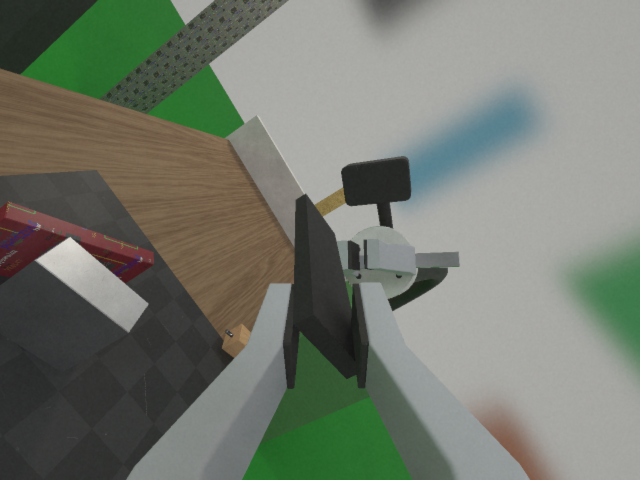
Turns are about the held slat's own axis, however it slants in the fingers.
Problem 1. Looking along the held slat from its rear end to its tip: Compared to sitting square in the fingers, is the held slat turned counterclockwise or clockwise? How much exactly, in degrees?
Counterclockwise, 32°
